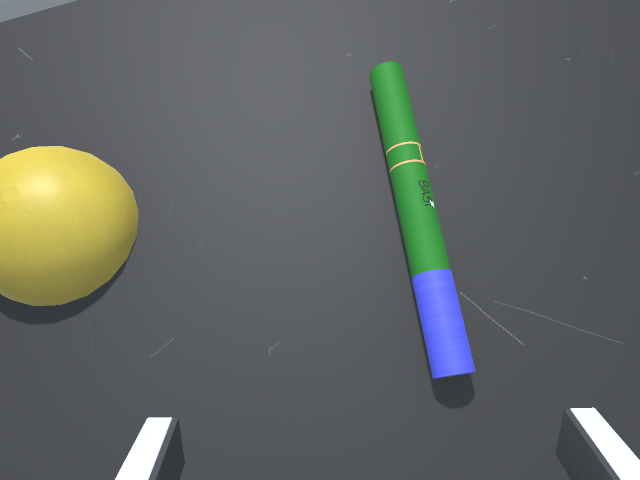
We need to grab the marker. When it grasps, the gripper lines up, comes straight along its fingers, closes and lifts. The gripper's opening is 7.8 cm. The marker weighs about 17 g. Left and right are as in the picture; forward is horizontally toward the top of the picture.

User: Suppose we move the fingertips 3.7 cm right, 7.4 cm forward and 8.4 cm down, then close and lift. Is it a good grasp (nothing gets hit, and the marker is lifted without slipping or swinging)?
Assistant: Yes.

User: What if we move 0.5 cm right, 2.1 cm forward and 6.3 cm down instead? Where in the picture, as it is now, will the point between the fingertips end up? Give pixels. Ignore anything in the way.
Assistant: (365, 361)
